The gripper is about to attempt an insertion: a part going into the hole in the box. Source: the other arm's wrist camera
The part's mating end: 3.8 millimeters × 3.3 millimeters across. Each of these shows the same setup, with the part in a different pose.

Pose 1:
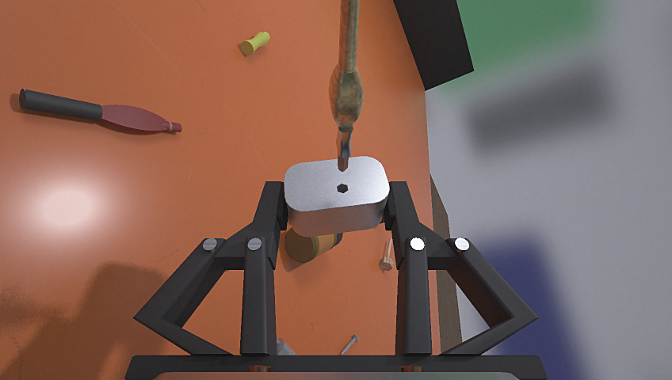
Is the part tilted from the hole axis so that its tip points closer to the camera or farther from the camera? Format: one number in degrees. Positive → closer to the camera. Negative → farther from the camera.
0
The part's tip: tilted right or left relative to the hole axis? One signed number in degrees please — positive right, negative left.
0
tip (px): [342, 170]
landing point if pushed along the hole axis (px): [341, 188]
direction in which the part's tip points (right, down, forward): [-0.01, 0.58, 0.81]
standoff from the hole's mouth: 10.5 mm

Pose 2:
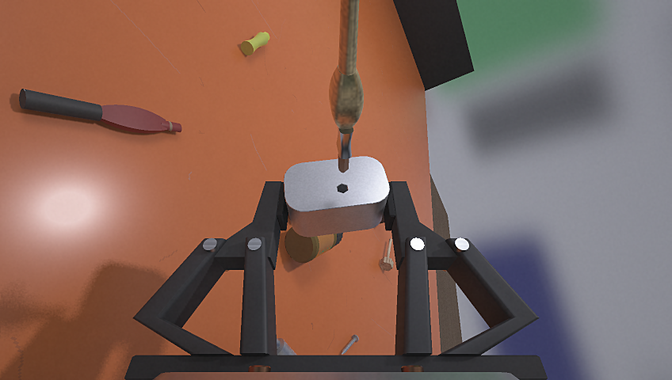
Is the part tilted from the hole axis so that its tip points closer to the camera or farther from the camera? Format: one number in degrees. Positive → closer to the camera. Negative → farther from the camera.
0
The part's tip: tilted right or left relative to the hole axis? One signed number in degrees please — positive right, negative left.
0
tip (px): [343, 171]
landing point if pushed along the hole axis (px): [342, 188]
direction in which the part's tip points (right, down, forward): [-0.01, 0.58, 0.81]
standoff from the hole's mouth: 9.9 mm

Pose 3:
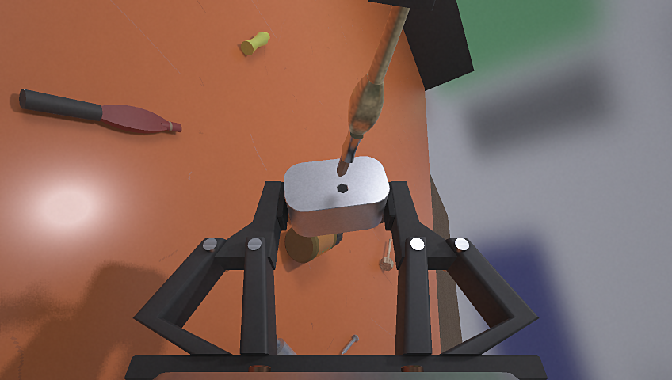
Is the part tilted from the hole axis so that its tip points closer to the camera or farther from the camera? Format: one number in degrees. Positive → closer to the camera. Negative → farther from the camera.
+3
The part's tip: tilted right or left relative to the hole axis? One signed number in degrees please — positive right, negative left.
-12
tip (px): [339, 175]
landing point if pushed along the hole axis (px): [339, 186]
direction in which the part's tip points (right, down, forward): [-0.22, 0.60, 0.77]
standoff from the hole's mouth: 6.7 mm

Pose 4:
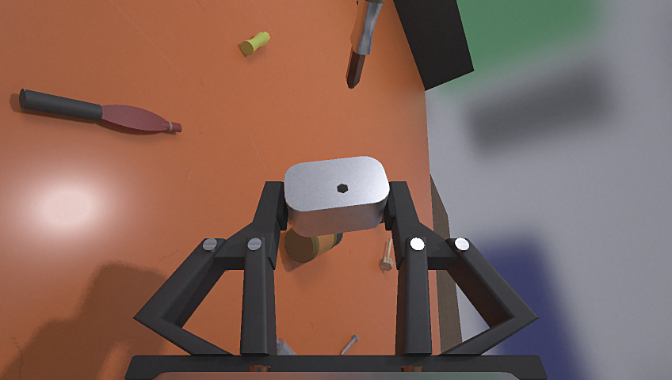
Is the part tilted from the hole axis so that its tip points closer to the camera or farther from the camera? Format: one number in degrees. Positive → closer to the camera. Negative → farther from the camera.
+2
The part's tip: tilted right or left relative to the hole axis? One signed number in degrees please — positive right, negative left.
-8
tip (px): [350, 87]
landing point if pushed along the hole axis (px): [345, 182]
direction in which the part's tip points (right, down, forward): [-0.15, 0.60, 0.79]
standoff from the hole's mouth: 41.6 mm

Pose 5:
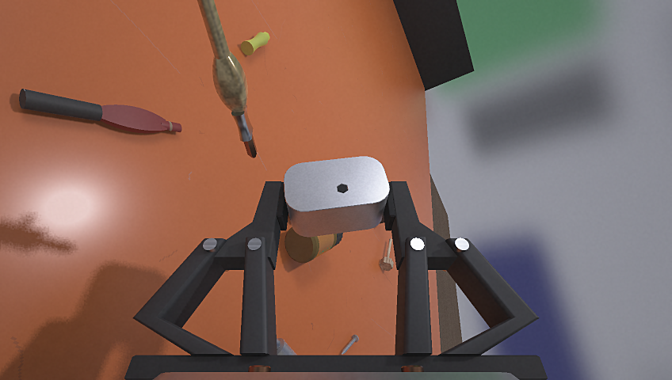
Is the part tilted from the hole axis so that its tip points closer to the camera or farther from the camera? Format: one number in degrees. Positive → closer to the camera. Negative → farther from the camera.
+4
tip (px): [253, 156]
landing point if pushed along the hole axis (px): [257, 167]
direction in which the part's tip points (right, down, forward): [0.01, 0.64, 0.77]
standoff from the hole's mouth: 6.0 mm

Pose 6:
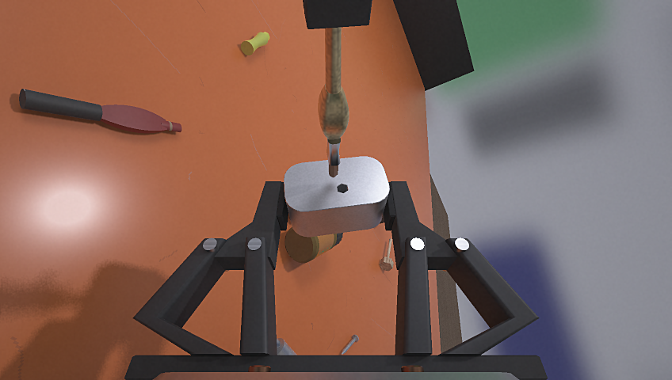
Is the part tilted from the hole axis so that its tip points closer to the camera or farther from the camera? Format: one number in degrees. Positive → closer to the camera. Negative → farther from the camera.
-1
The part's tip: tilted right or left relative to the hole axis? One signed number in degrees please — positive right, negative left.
0
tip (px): [333, 176]
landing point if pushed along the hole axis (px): [333, 180]
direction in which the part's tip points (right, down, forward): [-0.01, 0.57, 0.82]
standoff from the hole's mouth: 2.6 mm

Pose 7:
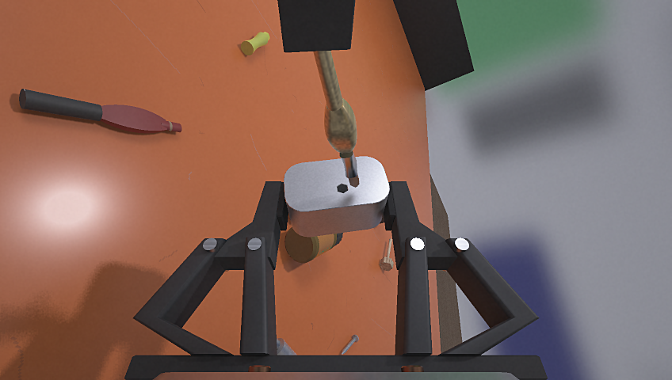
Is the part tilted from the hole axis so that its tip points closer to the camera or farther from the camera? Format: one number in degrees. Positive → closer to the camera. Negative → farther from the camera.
-4
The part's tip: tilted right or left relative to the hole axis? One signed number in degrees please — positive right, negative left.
+11
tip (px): [355, 185]
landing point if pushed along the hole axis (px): [354, 190]
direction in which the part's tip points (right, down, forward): [0.19, 0.53, 0.83]
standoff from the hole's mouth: 3.1 mm
